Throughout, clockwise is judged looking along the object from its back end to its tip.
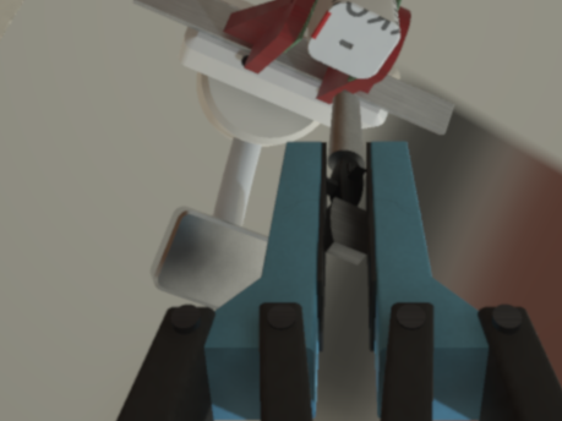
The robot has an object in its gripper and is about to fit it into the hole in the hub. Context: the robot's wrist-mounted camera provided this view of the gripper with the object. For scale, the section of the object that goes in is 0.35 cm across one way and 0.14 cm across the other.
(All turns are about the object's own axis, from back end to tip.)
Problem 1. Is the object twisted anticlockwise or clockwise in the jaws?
Clockwise
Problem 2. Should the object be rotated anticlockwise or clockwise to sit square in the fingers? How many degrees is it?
Anticlockwise, 29°
